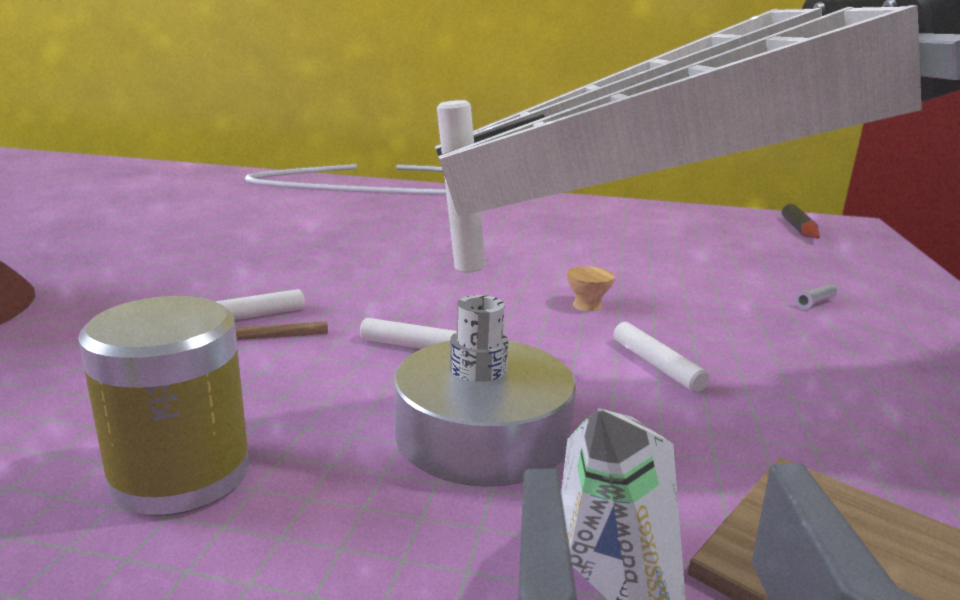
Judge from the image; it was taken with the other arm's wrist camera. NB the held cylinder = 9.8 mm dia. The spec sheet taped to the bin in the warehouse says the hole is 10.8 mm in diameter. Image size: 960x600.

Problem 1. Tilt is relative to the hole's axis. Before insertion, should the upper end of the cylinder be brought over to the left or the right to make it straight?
right
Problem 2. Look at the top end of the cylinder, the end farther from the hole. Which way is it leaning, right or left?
Left
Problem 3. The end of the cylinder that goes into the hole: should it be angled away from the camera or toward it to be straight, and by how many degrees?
Toward the camera, 2°
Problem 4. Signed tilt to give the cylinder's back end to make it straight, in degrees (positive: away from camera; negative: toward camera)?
+2°
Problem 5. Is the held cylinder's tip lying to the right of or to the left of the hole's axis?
left
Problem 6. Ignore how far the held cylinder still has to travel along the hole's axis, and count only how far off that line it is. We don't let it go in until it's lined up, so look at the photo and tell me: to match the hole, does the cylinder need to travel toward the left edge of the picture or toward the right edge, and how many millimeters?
Toward the right edge, 3.8 mm
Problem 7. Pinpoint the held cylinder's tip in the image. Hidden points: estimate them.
(470, 268)
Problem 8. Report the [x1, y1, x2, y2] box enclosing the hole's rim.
[464, 297, 497, 309]
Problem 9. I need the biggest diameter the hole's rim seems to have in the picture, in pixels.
33
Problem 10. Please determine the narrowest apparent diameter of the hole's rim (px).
12
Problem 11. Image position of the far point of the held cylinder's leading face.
(470, 263)
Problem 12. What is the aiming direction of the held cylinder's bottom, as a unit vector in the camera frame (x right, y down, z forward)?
[0.09, 0.92, 0.39]
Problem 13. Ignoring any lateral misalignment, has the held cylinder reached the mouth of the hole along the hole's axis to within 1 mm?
no
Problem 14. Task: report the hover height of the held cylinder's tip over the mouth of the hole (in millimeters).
12.4
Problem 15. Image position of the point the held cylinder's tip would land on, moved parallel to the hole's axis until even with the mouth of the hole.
(469, 304)
